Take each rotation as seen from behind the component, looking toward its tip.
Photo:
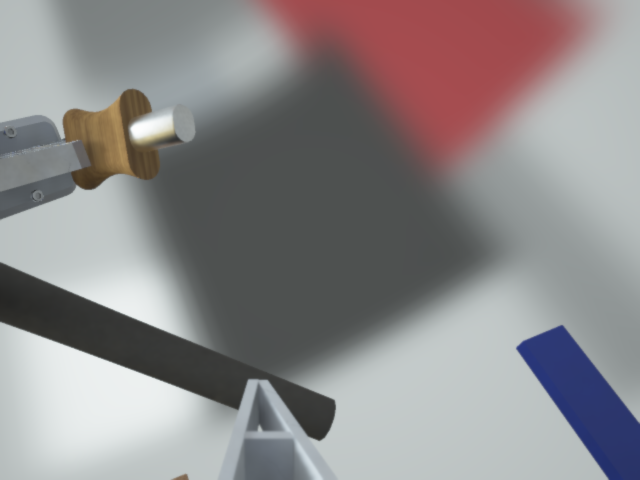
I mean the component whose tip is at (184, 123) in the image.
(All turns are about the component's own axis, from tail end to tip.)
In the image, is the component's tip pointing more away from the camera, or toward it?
toward
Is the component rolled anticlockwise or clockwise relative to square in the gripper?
anticlockwise
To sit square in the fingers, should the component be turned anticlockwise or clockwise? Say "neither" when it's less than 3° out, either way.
clockwise
